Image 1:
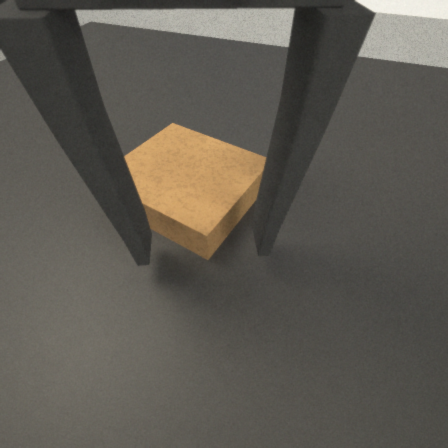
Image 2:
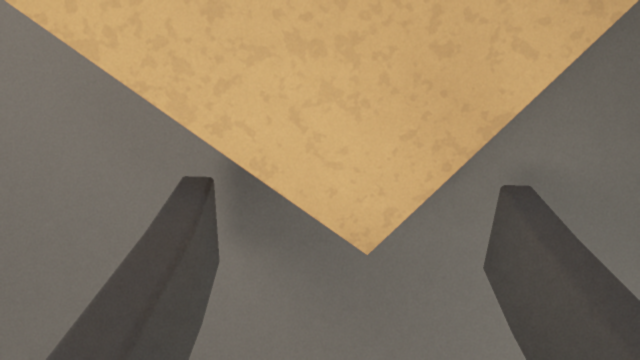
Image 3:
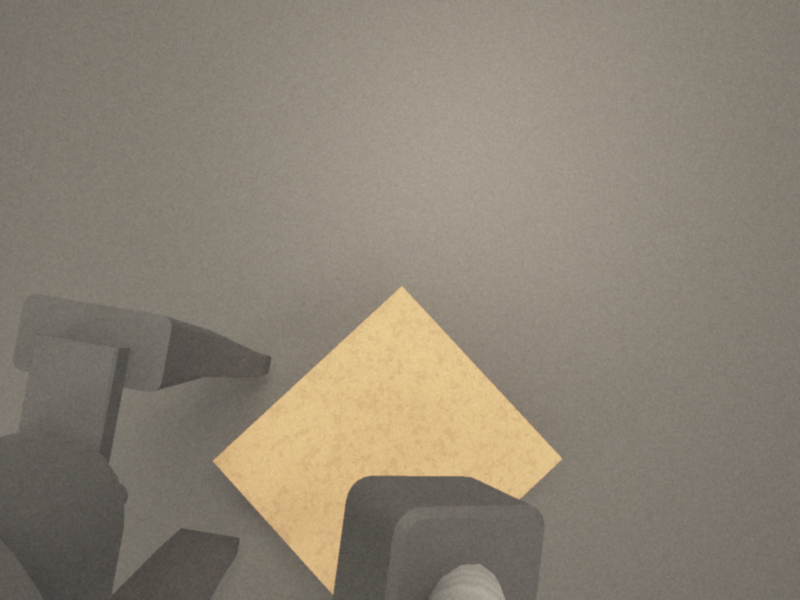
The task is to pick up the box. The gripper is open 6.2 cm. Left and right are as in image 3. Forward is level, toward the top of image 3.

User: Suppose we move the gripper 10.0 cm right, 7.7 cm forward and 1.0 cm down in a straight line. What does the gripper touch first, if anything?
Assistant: The box
